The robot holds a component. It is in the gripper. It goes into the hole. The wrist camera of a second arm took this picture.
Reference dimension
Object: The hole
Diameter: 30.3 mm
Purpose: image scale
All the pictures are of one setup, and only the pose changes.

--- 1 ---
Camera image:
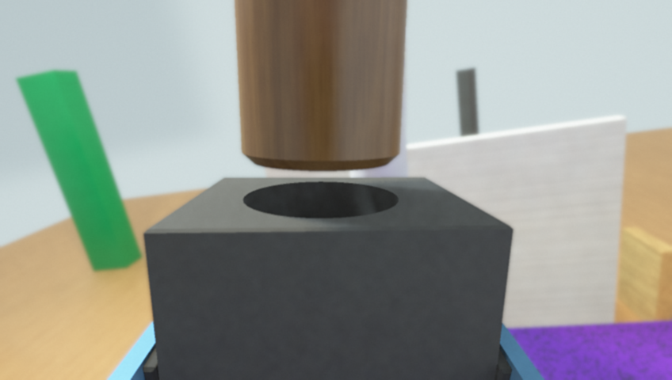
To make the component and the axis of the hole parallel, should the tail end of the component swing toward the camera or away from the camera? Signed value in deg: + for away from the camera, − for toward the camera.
0
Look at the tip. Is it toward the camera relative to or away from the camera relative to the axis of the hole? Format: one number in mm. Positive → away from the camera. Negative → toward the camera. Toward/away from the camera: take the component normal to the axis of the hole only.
0.0
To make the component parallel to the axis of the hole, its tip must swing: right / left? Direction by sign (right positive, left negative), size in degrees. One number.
0
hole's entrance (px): (321, 195)
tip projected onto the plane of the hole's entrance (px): (321, 195)

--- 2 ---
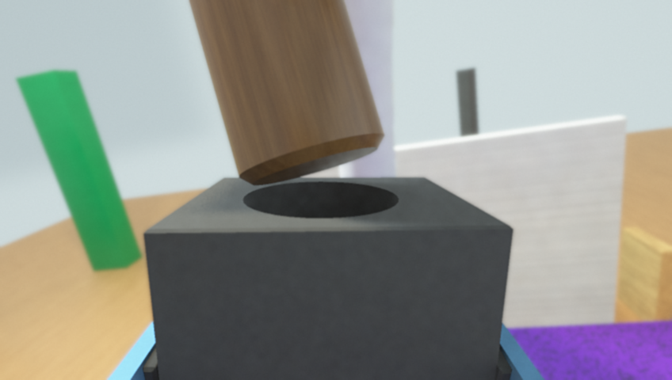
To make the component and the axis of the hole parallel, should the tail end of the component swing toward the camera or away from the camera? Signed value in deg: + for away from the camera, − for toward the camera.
-14
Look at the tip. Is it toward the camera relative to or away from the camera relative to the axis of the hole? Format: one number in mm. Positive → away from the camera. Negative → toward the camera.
2.3
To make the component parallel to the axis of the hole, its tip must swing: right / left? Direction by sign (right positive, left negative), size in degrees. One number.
-16
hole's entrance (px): (321, 195)
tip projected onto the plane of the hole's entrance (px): (315, 193)

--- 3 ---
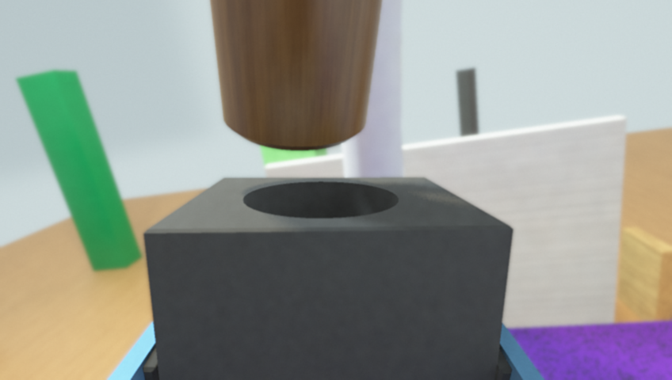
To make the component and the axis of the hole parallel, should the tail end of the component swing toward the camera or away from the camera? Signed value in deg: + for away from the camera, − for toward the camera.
22
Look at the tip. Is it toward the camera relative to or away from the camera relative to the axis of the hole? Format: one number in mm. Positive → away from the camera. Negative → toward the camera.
9.6
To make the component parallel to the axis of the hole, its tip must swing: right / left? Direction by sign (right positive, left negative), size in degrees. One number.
2
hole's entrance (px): (321, 195)
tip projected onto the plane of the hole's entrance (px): (297, 186)

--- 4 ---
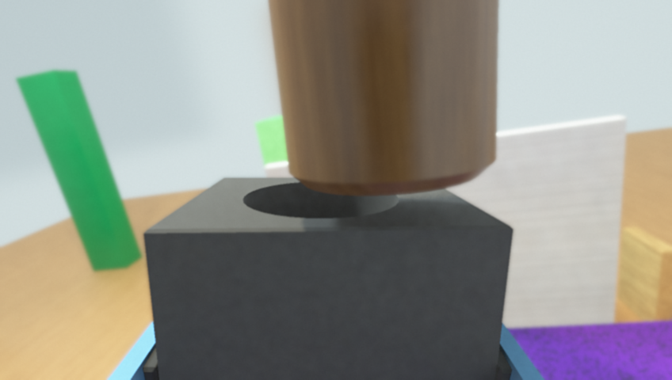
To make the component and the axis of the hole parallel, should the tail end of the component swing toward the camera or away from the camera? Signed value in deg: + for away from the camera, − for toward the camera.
1
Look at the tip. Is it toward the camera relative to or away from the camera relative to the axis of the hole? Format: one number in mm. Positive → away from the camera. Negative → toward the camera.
-13.9
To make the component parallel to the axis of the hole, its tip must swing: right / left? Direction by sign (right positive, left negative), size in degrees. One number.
-6
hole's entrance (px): (321, 195)
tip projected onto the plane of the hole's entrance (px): (386, 217)

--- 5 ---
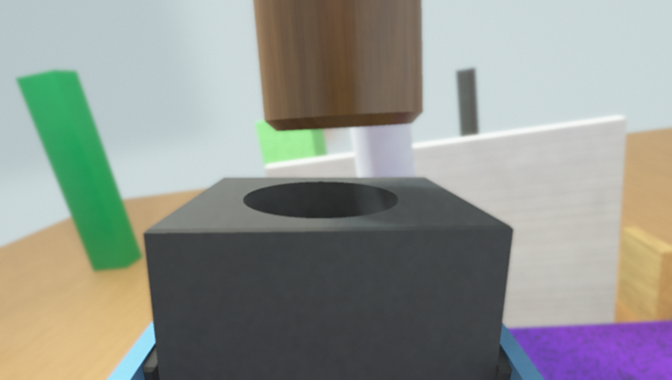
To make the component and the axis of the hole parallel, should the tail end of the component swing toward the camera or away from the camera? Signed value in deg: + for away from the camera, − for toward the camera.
-2
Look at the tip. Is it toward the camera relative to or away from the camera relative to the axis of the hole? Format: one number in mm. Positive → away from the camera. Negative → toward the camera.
1.1
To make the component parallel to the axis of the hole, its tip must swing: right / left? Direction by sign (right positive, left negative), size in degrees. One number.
-4
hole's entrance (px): (321, 195)
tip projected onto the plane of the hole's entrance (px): (342, 194)

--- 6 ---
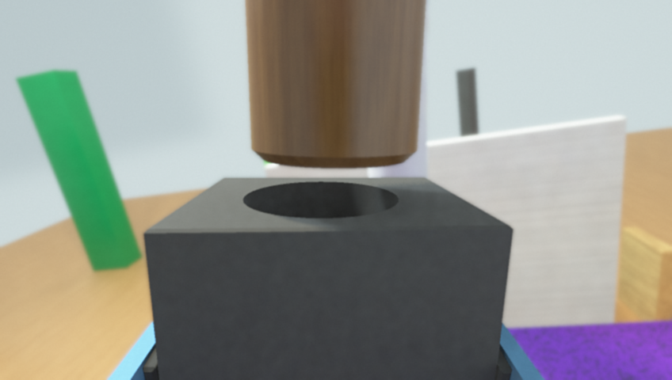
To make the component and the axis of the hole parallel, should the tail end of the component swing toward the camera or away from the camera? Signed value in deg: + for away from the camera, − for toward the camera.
0
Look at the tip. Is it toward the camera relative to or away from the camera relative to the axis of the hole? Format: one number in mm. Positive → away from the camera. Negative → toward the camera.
-2.9
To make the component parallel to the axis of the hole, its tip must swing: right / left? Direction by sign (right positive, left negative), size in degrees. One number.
0
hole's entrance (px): (321, 195)
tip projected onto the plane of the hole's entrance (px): (334, 199)

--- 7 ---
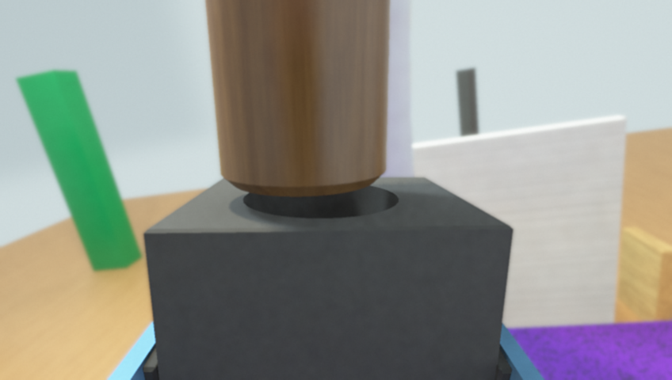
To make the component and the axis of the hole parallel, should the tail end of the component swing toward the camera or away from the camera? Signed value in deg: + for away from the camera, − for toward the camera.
1
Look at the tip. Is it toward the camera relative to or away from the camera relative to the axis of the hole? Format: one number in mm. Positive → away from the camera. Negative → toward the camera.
-2.9
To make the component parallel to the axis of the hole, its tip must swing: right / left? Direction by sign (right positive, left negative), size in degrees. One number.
-1
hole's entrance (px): (321, 195)
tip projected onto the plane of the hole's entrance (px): (305, 199)

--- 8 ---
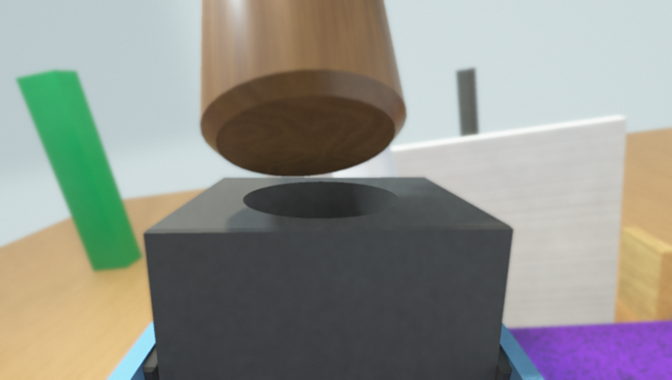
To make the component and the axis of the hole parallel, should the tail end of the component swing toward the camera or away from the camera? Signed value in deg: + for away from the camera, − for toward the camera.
-31
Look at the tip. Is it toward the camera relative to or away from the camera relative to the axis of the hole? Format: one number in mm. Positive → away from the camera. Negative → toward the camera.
-14.9
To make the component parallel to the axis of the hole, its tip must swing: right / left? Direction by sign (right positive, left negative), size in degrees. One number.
-5
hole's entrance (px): (321, 195)
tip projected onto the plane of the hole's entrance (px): (308, 218)
